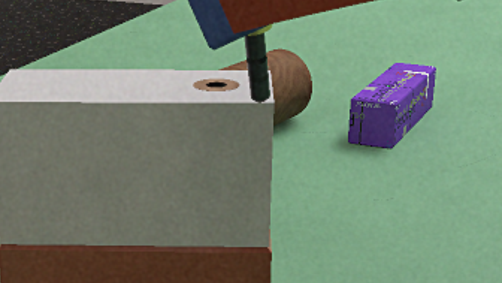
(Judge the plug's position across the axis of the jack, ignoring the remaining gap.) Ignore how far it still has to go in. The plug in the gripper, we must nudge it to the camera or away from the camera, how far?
Away from the camera, 14.8 mm.
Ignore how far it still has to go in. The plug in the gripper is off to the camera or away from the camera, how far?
To the camera, 14.8 mm.
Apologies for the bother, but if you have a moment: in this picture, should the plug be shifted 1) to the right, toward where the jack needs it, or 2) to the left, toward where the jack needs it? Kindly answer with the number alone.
2
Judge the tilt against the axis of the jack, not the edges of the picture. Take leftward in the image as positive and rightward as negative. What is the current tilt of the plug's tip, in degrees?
-6.8°
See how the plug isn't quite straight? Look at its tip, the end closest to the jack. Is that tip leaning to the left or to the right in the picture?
Right
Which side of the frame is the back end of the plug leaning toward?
Left
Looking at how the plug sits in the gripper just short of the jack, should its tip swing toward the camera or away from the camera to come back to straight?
Its tip should swing 15.0° toward the camera.
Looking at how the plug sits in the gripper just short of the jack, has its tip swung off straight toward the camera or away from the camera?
Its tip has swung 15.0° away from the camera.
